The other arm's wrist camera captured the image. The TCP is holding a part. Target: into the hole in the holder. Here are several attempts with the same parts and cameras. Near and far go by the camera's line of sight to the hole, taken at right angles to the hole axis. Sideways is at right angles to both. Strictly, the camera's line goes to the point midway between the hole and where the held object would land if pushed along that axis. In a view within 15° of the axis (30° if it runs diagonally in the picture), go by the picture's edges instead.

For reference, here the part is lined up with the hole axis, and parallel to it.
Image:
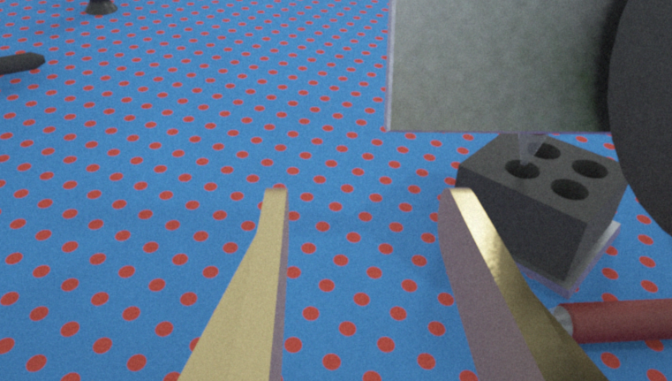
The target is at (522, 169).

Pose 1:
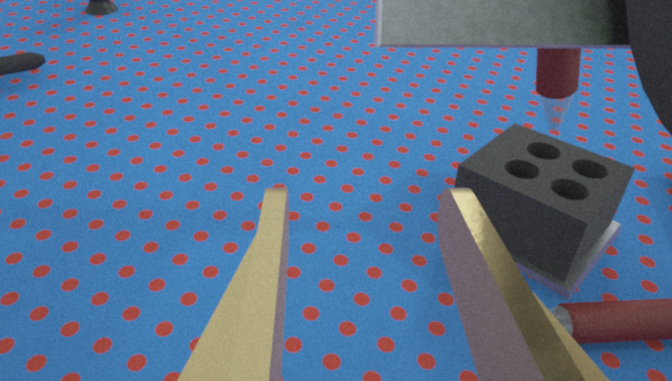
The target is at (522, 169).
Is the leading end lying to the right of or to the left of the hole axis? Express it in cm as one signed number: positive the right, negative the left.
0.68
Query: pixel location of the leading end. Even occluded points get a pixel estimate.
(554, 130)
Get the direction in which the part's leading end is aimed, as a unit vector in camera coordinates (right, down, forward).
[0.22, 0.80, 0.56]

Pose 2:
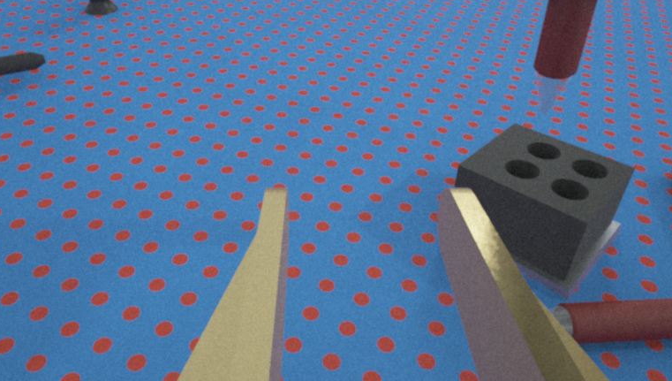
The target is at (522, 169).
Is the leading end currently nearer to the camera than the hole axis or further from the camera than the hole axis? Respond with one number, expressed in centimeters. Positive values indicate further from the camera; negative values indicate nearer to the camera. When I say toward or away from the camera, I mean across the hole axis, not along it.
-0.44
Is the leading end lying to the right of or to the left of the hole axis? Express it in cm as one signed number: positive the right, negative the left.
0.17
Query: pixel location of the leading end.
(543, 112)
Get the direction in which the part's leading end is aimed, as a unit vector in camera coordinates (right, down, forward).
[0.07, 0.77, 0.63]

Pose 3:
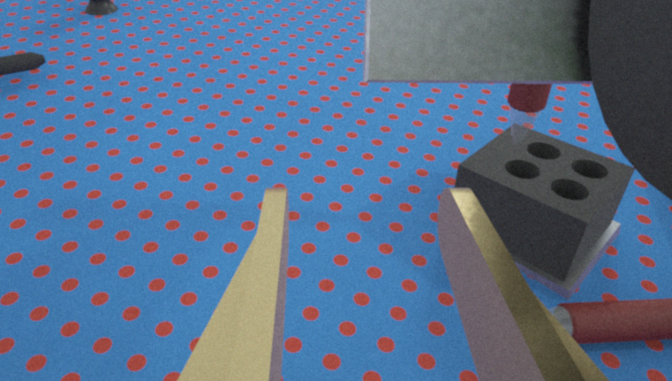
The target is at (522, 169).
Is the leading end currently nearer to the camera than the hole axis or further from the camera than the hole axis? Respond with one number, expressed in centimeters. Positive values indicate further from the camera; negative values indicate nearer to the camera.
0.13
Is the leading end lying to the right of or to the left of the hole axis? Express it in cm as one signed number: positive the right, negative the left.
-0.47
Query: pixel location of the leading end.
(515, 143)
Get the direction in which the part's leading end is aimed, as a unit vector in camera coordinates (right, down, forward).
[0.01, 0.81, 0.58]

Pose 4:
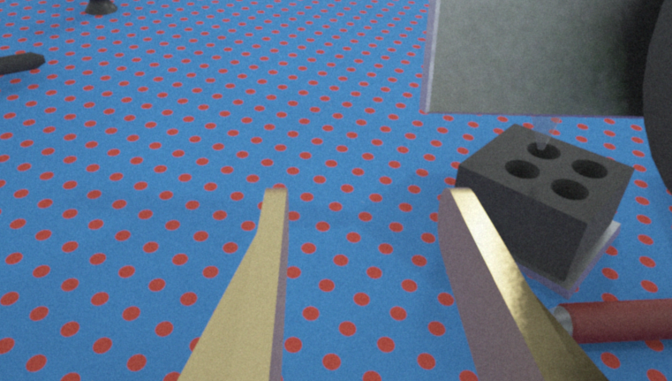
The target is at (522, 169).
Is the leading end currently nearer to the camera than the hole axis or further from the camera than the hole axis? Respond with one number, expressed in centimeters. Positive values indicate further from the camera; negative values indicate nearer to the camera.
0.45
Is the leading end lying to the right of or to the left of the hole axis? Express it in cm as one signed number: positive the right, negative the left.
0.43
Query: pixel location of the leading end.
(540, 148)
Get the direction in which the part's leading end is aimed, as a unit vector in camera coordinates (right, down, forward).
[0.08, 0.86, 0.50]

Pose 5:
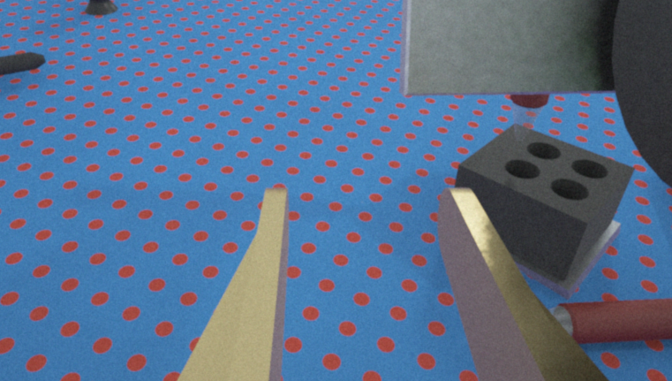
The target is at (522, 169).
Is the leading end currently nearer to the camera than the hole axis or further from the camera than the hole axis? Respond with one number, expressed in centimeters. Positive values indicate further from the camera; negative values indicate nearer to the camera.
0.72
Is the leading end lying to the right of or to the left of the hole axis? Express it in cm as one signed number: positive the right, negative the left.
-0.40
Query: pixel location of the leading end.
(518, 140)
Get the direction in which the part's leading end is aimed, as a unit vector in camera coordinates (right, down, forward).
[0.01, 0.84, 0.54]

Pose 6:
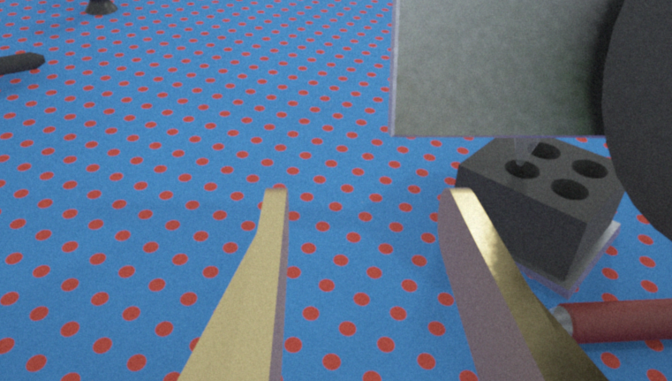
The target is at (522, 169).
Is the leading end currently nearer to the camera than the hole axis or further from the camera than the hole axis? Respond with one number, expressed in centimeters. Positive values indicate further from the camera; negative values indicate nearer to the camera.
0.30
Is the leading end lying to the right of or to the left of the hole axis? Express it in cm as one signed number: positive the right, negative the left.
-0.15
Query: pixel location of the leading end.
(519, 164)
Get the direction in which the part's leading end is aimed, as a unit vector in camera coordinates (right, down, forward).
[0.01, 0.81, 0.58]

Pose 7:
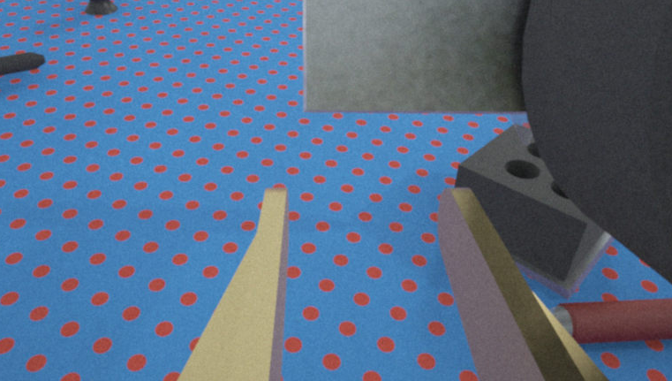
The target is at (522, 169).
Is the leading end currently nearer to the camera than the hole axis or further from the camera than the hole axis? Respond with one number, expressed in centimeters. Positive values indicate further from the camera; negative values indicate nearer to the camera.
-0.13
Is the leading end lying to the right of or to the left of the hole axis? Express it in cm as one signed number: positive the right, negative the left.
-0.12
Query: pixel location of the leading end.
(525, 143)
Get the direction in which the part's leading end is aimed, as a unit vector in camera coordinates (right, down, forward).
[0.27, 0.80, 0.53]
